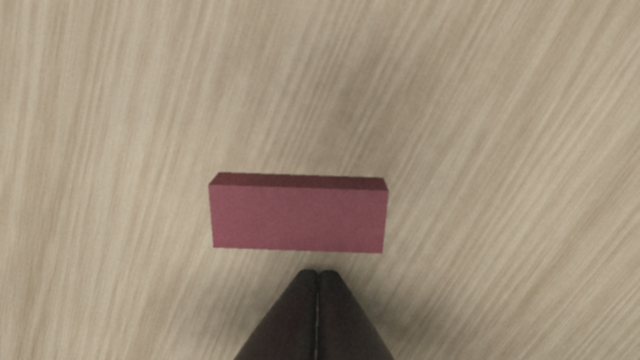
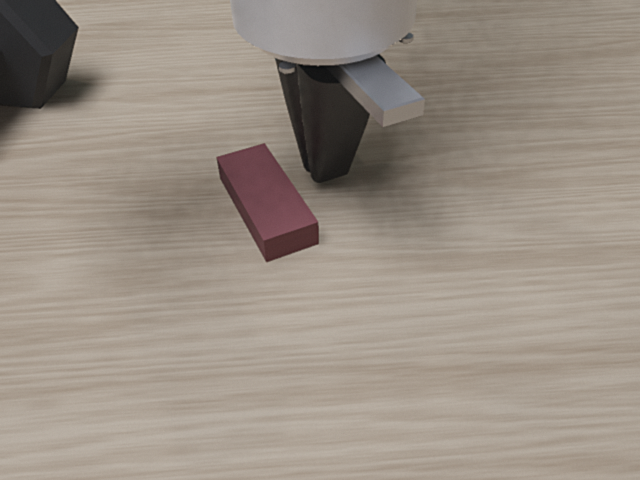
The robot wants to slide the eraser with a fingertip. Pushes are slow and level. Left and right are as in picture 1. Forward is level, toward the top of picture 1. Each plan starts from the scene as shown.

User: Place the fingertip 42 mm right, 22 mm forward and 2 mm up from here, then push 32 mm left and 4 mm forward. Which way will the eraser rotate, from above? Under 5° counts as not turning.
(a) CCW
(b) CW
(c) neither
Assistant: c

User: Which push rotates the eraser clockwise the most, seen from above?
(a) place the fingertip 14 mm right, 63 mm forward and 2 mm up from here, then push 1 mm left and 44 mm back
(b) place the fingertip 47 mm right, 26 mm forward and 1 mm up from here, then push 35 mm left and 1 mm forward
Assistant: (a)

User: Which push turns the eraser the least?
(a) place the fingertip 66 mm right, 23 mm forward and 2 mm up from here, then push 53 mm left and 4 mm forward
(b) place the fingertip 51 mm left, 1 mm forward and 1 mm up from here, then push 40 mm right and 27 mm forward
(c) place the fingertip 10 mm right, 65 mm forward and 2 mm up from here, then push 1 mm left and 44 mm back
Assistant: (a)
